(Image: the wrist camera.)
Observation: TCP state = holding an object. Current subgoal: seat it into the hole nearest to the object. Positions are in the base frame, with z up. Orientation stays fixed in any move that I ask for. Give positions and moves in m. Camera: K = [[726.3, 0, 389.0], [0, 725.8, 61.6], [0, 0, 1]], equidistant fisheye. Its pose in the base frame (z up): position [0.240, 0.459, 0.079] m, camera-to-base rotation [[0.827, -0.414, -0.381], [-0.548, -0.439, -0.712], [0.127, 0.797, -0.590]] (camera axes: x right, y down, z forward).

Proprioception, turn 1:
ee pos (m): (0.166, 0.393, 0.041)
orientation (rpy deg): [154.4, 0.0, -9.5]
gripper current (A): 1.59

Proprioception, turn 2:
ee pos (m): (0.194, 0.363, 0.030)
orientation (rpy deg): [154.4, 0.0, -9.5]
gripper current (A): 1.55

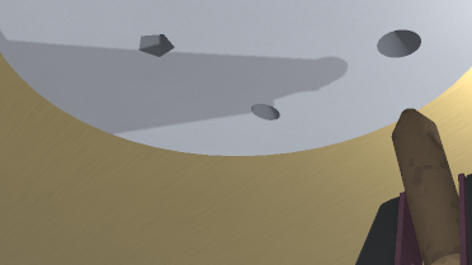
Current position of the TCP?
(0.194, 0.363, 0.030)
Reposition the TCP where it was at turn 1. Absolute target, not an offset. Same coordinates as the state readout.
(0.166, 0.393, 0.041)
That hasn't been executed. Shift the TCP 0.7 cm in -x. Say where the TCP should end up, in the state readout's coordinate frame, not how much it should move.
(0.187, 0.363, 0.030)
